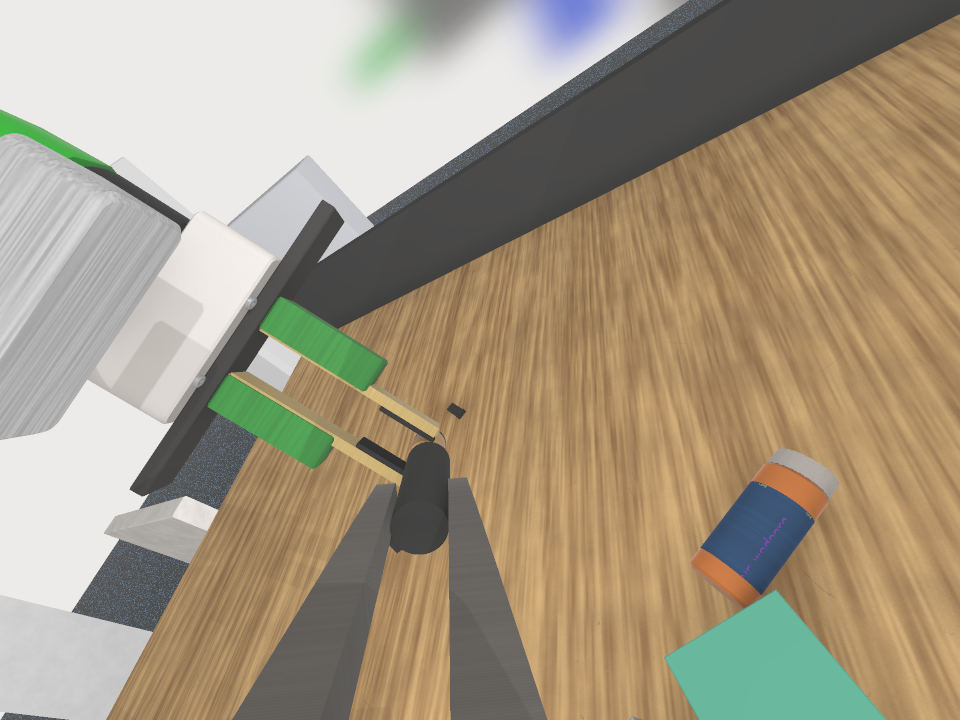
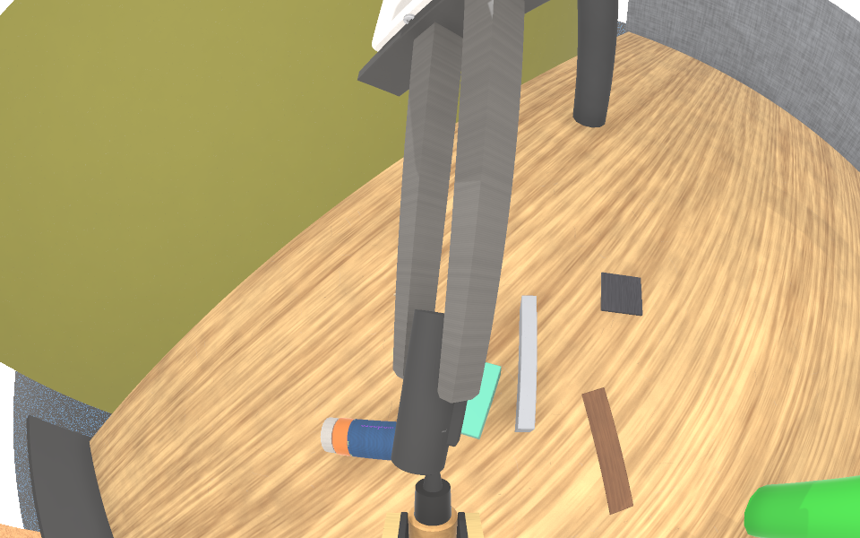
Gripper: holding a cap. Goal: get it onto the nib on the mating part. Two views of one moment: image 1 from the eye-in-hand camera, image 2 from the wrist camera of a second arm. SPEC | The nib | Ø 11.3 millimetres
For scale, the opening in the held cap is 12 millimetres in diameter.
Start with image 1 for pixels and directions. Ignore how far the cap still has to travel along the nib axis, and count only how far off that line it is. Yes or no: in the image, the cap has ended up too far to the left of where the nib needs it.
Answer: No
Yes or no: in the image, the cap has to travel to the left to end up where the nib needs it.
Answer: Yes
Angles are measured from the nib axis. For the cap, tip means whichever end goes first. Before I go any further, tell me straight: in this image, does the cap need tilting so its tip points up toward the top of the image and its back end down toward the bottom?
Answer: No
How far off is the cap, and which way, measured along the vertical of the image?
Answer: 3.6 mm toward the top
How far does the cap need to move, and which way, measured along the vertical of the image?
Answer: 3.6 mm toward the bottom
